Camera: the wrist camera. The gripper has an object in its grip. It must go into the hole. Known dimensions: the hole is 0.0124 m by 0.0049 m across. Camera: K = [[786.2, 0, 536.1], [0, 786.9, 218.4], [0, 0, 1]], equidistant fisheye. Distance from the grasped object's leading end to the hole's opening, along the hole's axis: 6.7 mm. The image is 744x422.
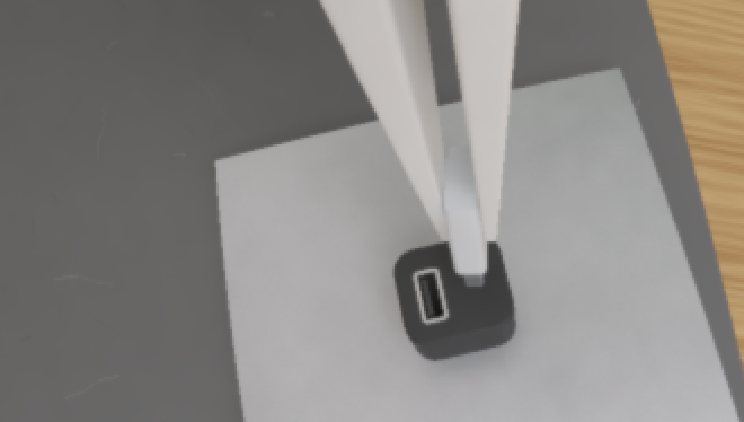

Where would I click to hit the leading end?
(475, 265)
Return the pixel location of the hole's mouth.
(430, 295)
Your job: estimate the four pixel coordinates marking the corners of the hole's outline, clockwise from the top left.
(416, 275), (435, 270), (445, 316), (426, 320)
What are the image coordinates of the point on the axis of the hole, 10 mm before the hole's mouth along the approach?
(425, 283)
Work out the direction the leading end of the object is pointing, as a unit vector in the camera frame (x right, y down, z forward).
[0.00, 0.49, 0.87]
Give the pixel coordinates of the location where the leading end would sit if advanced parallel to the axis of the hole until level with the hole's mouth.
(477, 273)
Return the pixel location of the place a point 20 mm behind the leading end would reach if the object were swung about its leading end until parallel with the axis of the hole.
(469, 235)
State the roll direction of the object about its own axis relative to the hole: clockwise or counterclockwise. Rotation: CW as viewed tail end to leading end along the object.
Clockwise
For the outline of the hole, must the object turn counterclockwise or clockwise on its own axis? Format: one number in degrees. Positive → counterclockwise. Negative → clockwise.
14
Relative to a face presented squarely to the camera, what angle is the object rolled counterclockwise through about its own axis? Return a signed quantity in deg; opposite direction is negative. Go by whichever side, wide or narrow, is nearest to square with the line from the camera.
-10
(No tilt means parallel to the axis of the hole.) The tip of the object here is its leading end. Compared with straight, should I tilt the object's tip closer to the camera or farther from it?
Farther from the camera.
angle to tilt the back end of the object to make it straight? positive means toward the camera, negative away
+6°
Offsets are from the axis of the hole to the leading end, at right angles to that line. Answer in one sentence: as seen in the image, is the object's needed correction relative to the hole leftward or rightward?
Its needed correction is leftward.
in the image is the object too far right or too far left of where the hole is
too far right
